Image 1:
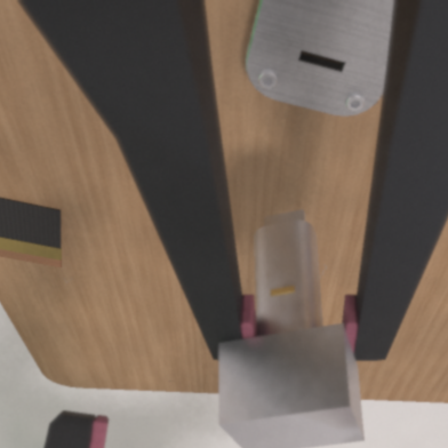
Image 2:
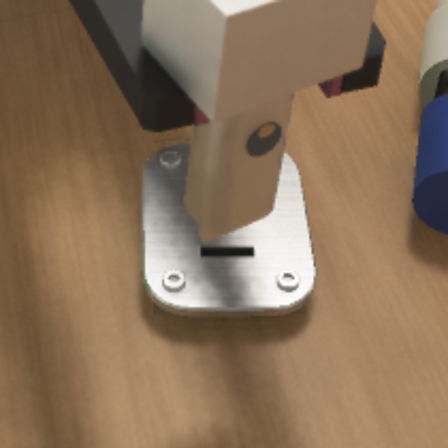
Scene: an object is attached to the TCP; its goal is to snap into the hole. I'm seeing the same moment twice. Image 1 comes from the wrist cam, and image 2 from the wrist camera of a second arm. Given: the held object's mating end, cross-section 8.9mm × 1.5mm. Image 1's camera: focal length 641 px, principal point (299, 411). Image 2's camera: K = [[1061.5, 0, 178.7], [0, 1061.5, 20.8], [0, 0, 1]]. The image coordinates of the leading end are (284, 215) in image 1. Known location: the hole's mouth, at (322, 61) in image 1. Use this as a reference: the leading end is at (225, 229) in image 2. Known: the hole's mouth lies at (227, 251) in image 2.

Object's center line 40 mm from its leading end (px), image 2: (256, 20)
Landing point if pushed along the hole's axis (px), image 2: (217, 336)
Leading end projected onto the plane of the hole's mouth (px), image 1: (285, 125)
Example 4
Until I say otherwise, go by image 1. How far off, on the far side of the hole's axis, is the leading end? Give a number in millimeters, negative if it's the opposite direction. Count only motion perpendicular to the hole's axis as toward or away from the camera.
+16.4
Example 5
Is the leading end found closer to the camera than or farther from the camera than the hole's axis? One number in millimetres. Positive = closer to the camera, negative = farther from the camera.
-16.4
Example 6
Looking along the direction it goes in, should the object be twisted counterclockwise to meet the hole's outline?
No.
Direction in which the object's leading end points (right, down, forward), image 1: [-0.05, -0.92, 0.39]
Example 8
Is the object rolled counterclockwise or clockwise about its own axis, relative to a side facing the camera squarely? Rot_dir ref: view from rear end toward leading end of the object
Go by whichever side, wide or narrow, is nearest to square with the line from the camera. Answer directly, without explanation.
Counterclockwise
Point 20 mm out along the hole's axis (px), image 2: (233, 173)
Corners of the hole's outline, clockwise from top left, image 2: (201, 247), (253, 247), (253, 255), (202, 256)
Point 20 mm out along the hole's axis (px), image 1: (323, 132)
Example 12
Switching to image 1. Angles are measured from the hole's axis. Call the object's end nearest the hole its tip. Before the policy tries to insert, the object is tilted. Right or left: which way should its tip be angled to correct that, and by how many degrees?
Right, 3 degrees
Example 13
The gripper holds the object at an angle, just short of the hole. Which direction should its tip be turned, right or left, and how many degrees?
Right, 3 degrees
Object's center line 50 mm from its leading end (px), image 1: (294, 430)
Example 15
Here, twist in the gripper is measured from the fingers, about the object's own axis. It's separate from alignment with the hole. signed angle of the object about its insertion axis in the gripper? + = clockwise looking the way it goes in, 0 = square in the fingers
-13°
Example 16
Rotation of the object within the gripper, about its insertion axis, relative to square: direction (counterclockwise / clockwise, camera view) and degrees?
counterclockwise, 13°
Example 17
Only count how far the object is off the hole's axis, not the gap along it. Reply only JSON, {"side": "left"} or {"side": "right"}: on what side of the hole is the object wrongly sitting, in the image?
{"side": "left"}
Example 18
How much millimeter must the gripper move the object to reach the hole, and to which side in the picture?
8.0 mm to the right
